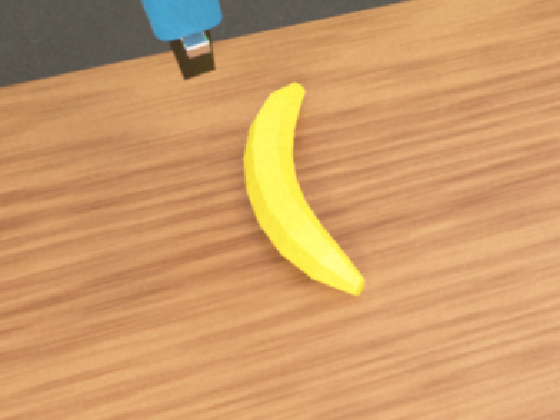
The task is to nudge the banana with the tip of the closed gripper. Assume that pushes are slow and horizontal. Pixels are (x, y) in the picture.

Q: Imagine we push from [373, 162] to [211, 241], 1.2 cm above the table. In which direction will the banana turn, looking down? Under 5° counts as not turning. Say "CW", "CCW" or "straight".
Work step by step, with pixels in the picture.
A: In the picture, it goes mostly left.
The center of mass is at [284, 182].
The push's line passes below the center of mass.
Pushing left, below the center of mass, turns it clockwise.
Answer: CW
